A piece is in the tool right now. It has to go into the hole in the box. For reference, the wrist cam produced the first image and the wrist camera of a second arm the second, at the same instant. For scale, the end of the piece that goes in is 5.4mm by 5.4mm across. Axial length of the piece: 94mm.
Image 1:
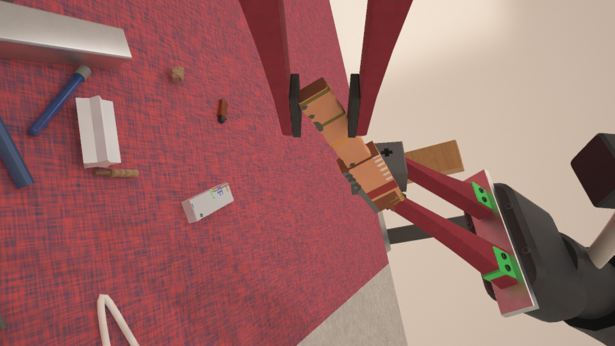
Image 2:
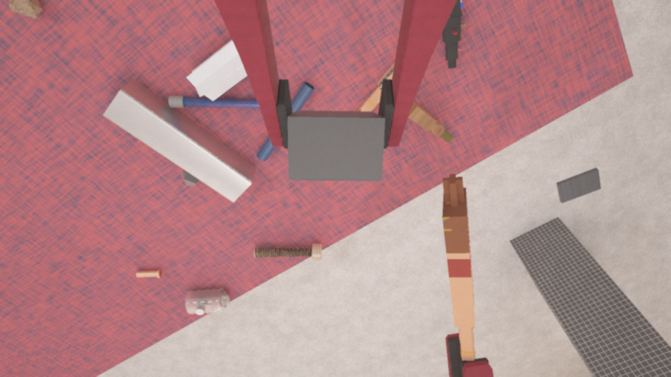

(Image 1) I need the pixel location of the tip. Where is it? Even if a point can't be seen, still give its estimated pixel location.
(391, 206)

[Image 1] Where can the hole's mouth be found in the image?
(386, 152)

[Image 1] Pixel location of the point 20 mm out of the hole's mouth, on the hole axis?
(387, 124)

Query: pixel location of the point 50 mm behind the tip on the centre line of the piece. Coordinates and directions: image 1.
(359, 160)

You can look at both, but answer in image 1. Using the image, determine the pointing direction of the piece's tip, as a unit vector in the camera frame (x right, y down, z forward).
[0.42, 0.41, 0.81]

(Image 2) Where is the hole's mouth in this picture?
(322, 173)

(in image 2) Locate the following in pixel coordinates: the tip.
(452, 178)

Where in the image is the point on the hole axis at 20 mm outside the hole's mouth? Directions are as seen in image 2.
(321, 242)

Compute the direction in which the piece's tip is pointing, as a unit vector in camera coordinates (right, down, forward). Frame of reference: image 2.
[-0.22, -0.84, -0.49]

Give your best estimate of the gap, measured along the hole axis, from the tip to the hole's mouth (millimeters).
1.1 mm

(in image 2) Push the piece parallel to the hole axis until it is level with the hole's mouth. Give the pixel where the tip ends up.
(452, 174)

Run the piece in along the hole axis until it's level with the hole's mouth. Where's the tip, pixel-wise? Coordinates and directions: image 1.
(391, 207)

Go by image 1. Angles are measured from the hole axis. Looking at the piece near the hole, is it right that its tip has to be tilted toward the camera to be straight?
Yes

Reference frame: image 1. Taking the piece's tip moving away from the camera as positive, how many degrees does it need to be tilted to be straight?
-16°

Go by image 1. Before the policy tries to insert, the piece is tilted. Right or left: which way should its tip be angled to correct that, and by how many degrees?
Left, 14 degrees

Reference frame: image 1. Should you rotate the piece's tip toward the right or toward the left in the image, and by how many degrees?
Toward the left, 14°

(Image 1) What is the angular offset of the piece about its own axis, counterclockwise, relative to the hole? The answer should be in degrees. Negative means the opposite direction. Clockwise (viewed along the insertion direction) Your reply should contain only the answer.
17

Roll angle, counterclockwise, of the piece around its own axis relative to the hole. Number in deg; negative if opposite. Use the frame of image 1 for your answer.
17

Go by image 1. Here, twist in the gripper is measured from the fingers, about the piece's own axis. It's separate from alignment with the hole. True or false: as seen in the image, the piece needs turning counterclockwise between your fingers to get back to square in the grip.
False

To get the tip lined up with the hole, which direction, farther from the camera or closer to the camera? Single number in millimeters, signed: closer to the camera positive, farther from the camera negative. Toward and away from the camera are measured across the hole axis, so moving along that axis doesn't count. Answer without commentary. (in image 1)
-36.3

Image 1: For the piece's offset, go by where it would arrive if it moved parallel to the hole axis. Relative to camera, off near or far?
Near

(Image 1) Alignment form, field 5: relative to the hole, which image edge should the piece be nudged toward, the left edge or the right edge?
Left edge

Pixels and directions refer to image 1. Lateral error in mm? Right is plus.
3.1 mm
